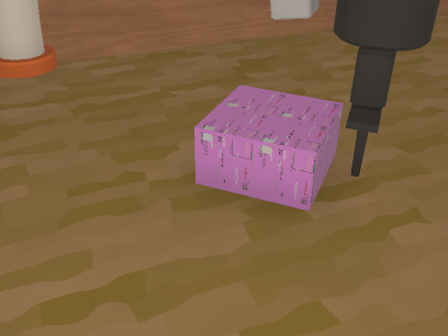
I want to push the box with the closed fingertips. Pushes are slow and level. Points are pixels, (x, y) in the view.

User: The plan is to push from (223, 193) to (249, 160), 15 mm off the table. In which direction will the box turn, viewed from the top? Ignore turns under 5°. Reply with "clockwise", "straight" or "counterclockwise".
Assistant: clockwise
